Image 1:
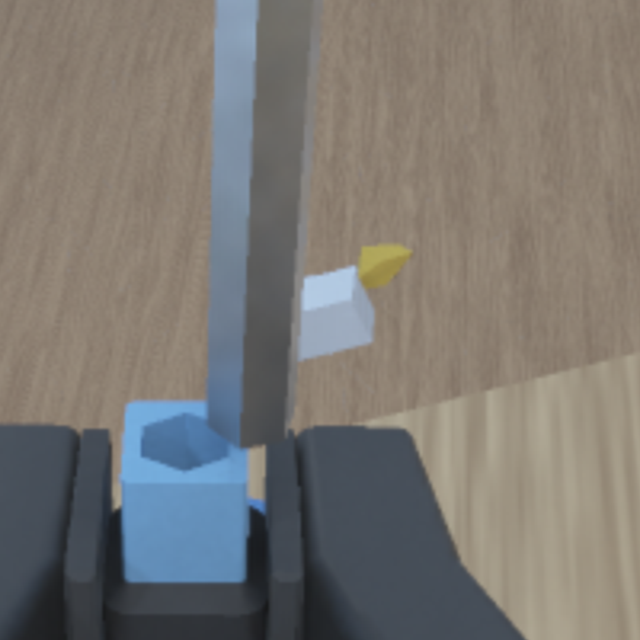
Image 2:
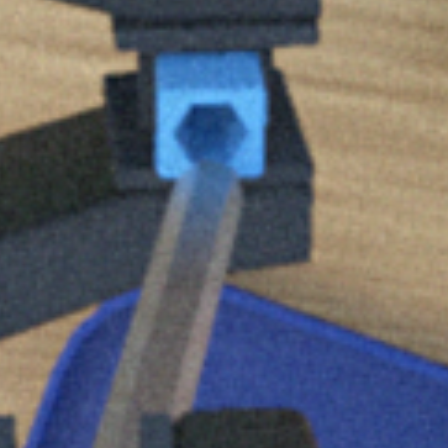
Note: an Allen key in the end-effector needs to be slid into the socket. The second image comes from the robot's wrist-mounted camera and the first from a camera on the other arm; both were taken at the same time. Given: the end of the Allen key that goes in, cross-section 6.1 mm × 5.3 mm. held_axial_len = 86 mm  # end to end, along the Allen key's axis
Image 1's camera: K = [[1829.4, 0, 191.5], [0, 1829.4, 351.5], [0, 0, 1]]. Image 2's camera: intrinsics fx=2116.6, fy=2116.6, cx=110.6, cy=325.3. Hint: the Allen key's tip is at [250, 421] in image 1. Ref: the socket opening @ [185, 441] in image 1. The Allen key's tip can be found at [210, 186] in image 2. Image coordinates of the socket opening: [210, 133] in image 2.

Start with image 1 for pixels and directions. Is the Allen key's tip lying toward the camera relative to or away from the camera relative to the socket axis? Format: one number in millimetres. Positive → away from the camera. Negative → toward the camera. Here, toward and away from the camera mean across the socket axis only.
0
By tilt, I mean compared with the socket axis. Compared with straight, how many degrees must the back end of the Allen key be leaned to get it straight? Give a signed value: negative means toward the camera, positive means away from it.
+10°
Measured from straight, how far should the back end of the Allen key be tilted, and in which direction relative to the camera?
10°, away from the camera
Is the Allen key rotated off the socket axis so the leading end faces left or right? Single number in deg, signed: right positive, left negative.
-1
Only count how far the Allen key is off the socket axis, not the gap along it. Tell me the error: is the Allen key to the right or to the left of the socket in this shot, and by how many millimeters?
To the right, 4 millimeters
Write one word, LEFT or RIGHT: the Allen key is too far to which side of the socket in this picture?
RIGHT
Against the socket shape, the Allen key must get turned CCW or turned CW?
CCW
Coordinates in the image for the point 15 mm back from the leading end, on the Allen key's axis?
[258, 247]
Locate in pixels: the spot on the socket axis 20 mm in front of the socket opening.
[183, 175]
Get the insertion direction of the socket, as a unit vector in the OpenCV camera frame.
[0.00, 0.84, 0.55]
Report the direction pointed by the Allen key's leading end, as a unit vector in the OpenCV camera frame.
[-0.01, 0.73, 0.68]
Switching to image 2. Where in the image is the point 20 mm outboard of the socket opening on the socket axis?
[222, 239]
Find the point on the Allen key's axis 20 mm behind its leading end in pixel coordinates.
[179, 299]
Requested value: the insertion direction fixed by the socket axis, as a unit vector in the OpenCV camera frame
[-0.01, -0.50, 0.87]
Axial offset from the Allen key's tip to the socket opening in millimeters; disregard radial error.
2 mm
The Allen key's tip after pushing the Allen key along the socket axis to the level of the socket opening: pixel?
[210, 178]
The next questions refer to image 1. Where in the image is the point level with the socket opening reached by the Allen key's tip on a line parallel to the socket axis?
[250, 441]
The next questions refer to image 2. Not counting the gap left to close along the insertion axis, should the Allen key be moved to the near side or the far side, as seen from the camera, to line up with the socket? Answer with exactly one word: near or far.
near
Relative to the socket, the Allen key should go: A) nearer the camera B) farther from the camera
A
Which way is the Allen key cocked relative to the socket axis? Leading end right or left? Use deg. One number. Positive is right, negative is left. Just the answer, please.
10
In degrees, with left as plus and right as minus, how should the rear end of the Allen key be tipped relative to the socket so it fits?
-10°
